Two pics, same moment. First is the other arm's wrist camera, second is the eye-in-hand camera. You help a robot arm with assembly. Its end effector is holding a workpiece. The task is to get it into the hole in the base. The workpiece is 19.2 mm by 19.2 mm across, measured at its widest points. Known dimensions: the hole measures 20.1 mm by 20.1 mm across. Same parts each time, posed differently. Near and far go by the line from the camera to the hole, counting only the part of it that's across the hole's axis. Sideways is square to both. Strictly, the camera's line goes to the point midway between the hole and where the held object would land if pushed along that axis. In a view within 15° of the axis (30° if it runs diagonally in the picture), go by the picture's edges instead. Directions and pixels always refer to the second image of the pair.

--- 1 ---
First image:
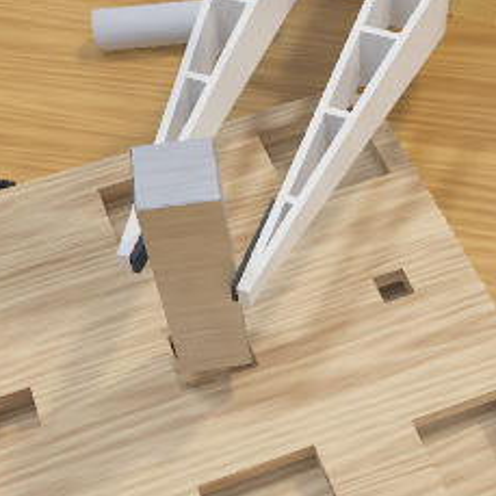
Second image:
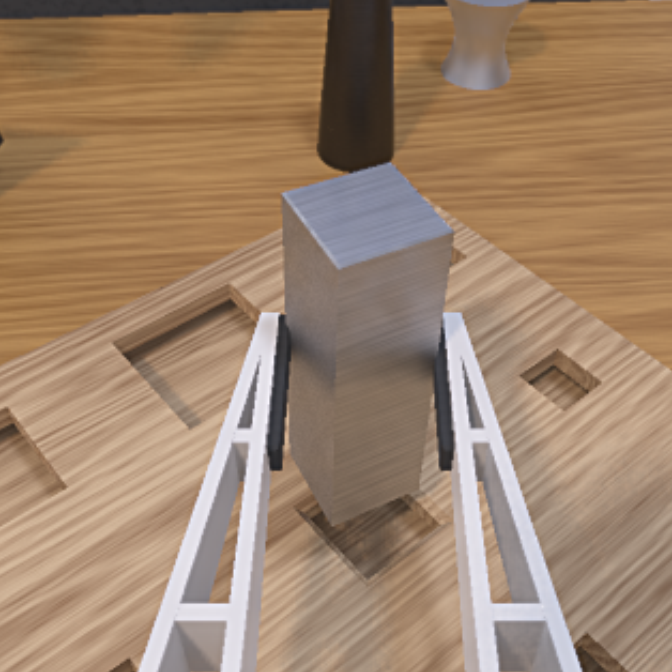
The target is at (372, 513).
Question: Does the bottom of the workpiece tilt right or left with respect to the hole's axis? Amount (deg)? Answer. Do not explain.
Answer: 0°
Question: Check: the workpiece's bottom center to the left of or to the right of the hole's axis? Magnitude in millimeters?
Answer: 4.5 mm left
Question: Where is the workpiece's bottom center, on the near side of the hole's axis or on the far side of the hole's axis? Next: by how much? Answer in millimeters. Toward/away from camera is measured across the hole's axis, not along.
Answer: 3.0 mm to the far side
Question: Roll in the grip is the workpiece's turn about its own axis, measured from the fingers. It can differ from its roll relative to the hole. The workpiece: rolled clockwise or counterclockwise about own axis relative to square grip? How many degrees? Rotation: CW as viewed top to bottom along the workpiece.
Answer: 28° counterclockwise
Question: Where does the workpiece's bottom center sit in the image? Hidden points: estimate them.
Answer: (353, 472)
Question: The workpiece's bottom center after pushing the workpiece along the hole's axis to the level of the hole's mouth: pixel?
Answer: (351, 500)
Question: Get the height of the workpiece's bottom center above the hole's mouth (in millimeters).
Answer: 9.8

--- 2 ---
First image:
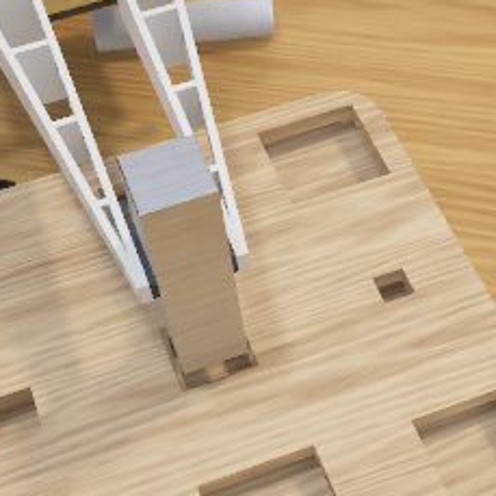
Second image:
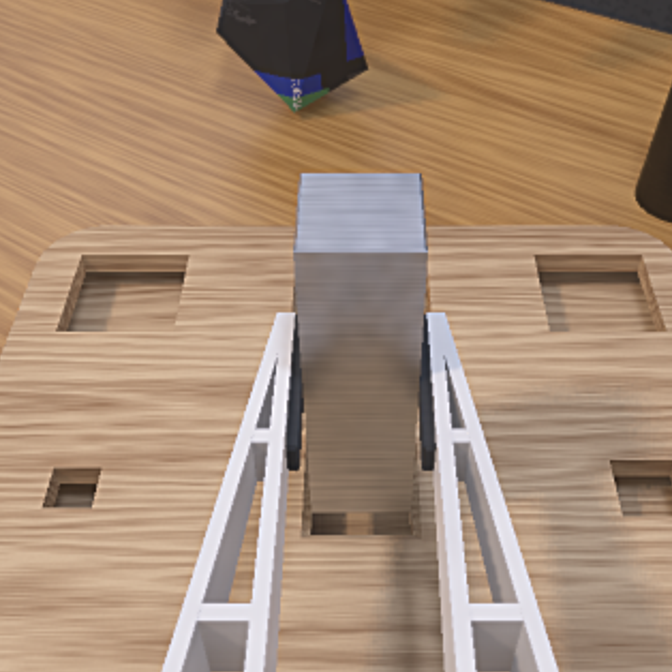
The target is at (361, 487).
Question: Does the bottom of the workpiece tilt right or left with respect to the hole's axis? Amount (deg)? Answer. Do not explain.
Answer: 0°
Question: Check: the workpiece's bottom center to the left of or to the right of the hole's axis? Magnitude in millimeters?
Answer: 0.0 mm
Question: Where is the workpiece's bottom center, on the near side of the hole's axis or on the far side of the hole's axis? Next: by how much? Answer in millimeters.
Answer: 0.0 mm
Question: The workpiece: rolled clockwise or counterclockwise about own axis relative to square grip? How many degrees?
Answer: 0°
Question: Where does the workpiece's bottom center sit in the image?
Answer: (361, 473)
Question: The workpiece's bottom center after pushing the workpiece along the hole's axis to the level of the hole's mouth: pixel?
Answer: (361, 487)
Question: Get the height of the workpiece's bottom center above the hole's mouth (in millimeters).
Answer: 4.9

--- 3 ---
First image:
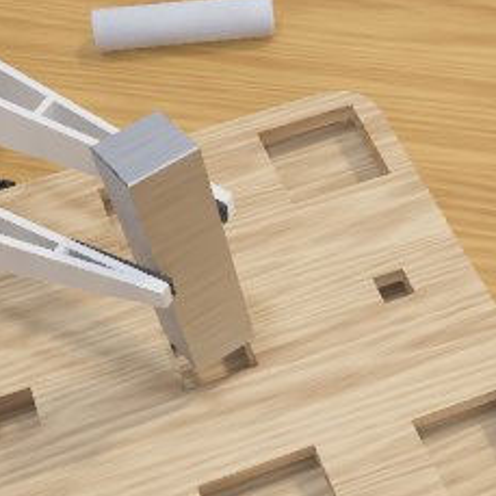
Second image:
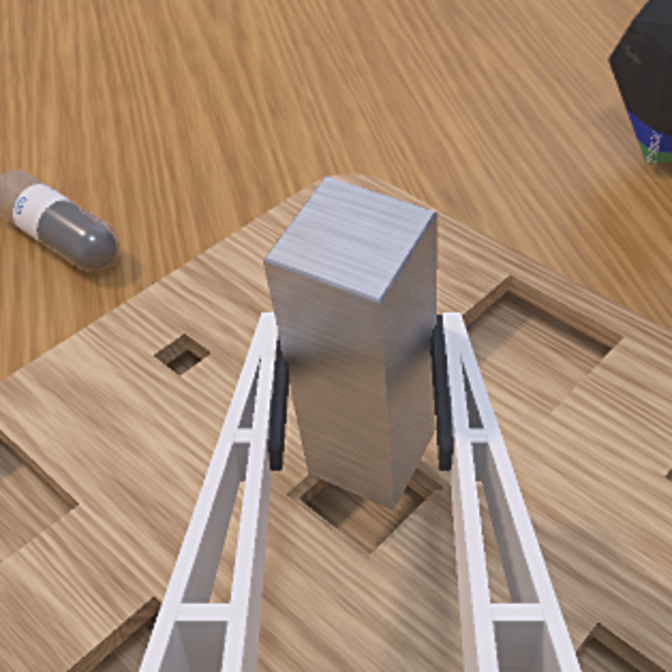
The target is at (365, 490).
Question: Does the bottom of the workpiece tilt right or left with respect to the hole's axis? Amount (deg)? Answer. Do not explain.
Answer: 3° right
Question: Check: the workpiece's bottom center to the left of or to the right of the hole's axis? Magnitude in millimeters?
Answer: 1.2 mm right
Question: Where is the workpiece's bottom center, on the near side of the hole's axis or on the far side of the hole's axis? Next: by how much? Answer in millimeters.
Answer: 2.6 mm to the far side
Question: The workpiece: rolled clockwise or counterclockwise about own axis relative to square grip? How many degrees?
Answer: 27° clockwise
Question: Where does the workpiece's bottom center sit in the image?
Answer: (371, 454)
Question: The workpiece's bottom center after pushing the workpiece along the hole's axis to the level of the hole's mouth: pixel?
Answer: (371, 480)
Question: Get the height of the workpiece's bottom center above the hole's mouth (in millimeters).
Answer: 9.1

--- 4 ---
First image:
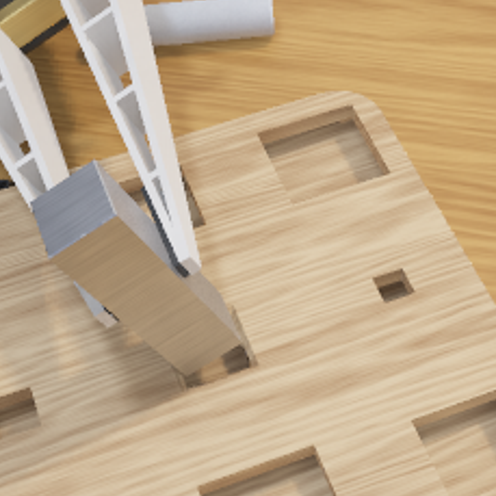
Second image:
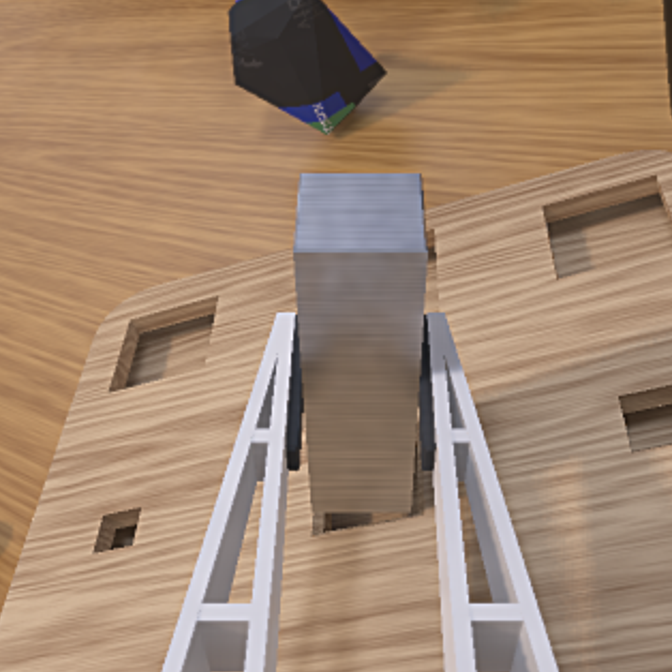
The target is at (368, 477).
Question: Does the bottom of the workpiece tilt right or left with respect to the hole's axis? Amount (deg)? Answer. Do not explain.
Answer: 18° left
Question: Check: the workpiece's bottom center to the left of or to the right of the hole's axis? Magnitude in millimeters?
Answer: 0.8 mm left
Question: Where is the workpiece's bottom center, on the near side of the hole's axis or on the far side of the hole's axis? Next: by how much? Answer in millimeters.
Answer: 1.6 mm to the near side
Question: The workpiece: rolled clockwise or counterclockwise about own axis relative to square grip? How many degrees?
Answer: 0°
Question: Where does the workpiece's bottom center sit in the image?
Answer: (361, 473)
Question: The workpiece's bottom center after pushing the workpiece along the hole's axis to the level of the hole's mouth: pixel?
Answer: (368, 484)
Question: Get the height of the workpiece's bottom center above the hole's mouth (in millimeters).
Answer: 3.9

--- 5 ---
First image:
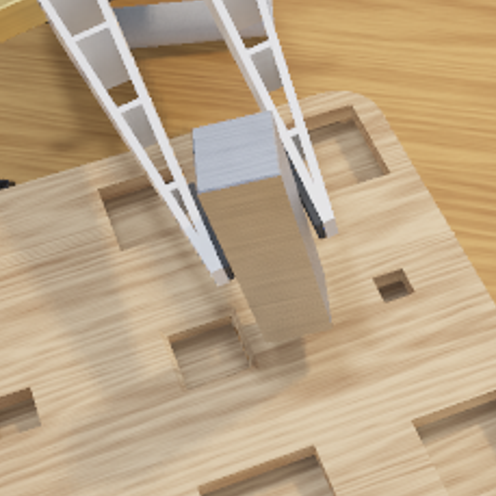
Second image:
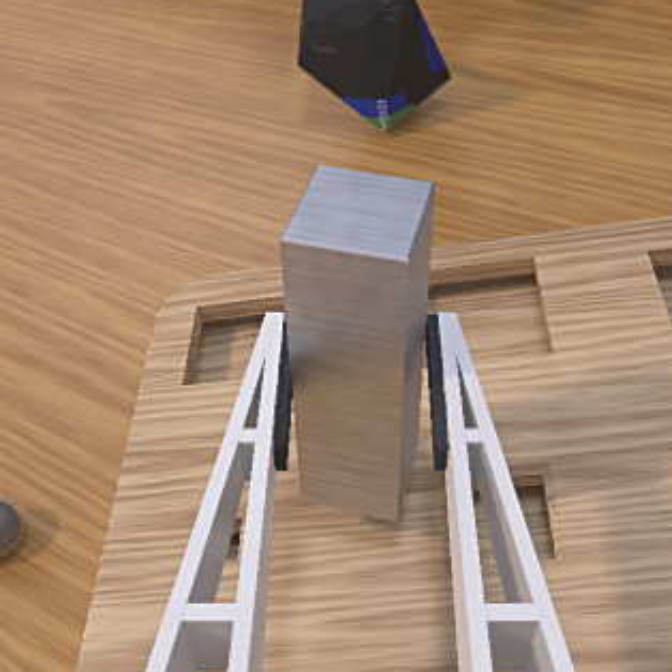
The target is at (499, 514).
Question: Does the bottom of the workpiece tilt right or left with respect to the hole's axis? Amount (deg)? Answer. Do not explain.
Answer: 9° left
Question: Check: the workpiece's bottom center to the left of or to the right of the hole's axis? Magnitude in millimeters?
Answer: 25.6 mm left
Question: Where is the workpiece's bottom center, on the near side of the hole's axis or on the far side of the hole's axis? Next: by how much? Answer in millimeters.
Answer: 7.9 mm to the far side
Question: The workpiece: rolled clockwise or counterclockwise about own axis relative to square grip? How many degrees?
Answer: 14° clockwise
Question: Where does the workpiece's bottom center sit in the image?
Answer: (361, 473)
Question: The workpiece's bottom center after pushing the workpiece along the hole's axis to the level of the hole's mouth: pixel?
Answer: (370, 505)
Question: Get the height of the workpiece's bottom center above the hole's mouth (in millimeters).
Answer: 11.7

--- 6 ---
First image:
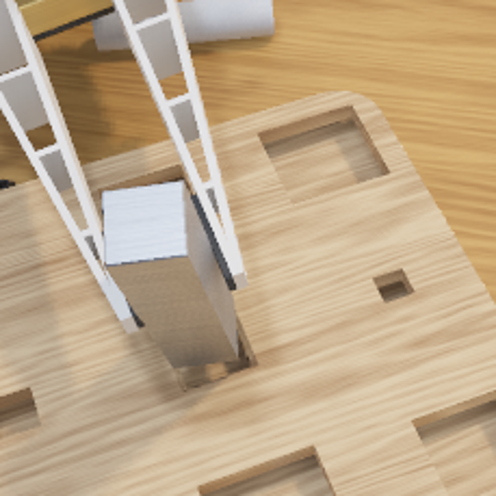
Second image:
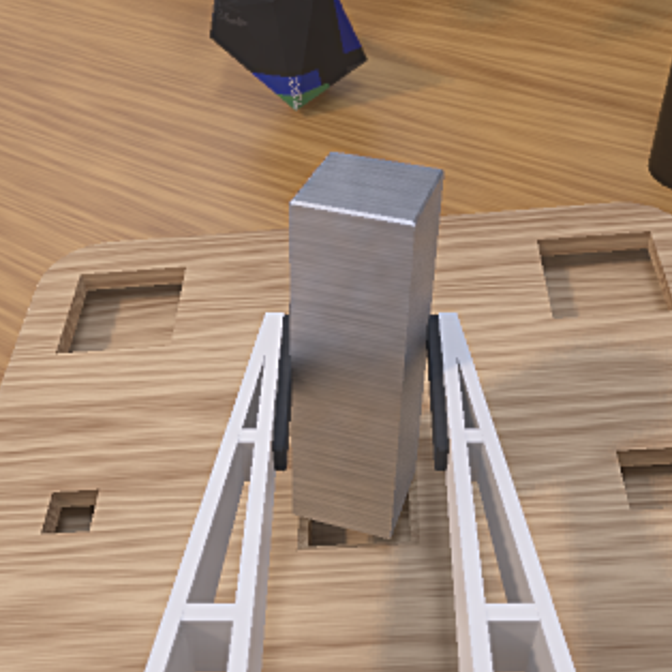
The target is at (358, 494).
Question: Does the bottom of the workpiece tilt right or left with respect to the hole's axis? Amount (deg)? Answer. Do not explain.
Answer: 9° left
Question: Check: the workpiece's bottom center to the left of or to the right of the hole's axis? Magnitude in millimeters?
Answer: 0.4 mm left
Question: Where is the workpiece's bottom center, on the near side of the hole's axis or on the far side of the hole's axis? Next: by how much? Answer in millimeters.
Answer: 2.2 mm to the near side
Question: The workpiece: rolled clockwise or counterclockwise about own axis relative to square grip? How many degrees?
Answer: 17° clockwise
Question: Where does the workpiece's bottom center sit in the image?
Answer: (355, 493)
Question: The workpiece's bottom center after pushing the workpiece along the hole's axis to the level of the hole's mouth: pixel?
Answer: (358, 504)
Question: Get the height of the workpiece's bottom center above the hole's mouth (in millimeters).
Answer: 4.0
